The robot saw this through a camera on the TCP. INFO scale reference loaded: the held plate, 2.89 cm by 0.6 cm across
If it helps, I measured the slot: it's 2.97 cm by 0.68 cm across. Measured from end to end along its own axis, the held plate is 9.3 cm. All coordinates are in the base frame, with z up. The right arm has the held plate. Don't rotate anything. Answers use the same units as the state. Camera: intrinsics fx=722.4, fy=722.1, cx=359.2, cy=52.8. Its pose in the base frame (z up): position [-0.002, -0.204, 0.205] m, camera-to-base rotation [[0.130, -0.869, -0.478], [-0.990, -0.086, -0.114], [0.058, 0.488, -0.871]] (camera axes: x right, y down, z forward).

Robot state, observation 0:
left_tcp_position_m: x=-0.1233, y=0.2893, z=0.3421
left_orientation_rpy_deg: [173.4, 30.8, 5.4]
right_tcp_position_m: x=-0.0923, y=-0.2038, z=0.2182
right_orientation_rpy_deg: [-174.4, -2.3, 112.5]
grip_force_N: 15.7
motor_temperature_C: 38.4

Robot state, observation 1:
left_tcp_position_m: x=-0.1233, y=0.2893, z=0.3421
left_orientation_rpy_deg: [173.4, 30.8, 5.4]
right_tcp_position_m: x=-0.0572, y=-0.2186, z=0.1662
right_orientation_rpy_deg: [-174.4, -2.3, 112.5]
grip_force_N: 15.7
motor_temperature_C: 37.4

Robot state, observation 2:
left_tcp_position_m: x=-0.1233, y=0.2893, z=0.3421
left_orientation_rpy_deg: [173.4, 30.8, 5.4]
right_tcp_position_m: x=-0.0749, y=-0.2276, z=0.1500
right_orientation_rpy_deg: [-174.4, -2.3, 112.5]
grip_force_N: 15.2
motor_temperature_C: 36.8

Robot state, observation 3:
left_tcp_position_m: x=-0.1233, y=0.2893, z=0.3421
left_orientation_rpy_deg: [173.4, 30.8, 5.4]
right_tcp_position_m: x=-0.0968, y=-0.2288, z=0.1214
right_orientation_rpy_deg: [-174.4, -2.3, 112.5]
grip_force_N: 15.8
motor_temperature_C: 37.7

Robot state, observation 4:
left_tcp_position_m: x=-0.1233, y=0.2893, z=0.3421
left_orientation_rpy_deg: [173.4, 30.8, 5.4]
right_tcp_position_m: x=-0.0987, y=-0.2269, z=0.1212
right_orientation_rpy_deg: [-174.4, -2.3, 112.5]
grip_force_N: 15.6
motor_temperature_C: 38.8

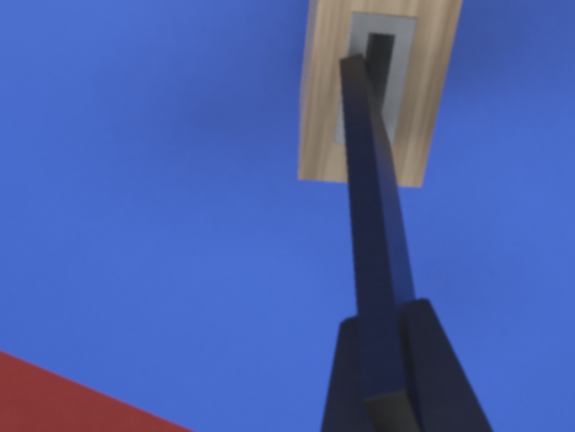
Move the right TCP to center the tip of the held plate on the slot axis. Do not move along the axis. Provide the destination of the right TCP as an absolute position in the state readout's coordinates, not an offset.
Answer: x=-0.0952, y=-0.2288, z=0.1212
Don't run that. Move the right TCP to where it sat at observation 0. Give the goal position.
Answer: x=-0.0923, y=-0.2038, z=0.2182
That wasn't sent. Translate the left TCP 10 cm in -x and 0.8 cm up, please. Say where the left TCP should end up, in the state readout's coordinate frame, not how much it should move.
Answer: x=-0.2233, y=0.2893, z=0.3501
